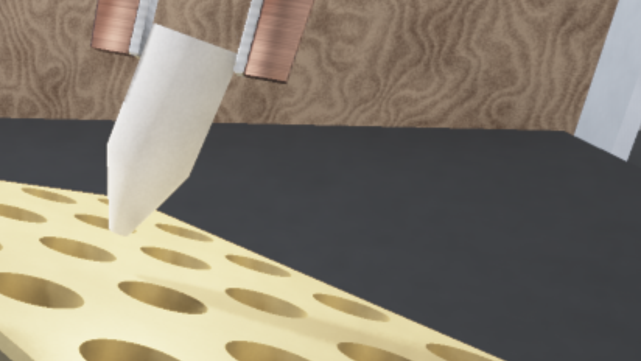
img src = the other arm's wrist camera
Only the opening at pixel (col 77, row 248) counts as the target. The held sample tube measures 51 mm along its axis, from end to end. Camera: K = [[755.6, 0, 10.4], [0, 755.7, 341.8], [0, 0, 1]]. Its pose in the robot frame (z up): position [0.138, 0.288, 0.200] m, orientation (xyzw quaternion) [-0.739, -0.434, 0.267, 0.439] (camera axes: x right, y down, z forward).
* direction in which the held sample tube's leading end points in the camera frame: [-0.31, 0.85, 0.42]
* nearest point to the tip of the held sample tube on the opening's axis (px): (86, 215)
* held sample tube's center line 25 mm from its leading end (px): (155, 142)

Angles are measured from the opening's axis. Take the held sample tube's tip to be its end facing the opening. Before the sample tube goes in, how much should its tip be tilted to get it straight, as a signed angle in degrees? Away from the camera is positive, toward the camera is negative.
-4°

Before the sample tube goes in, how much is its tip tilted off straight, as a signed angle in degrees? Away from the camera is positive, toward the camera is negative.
+4°
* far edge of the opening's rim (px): (80, 241)

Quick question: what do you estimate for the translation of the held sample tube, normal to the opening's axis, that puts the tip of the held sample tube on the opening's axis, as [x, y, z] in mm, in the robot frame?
[-17.2, 1.1, -0.3]

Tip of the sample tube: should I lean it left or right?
Right.

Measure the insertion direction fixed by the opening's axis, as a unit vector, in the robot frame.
[0.00, -0.27, -0.96]
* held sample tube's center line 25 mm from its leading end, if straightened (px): (145, 139)
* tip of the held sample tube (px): (118, 232)

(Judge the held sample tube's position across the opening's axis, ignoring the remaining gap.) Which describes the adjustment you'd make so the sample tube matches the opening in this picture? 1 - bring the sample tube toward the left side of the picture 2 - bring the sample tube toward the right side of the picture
1

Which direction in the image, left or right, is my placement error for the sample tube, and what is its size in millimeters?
Right, 9.9 mm
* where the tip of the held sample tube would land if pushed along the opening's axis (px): (108, 268)
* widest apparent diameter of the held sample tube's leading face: 21 px
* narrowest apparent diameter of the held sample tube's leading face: 5 px
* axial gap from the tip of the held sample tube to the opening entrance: 0.0102 m

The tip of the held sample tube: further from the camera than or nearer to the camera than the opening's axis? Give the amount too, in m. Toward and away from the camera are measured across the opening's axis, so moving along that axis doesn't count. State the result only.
0.0141 m nearer

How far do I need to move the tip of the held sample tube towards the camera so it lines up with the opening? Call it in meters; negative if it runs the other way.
-0.0141
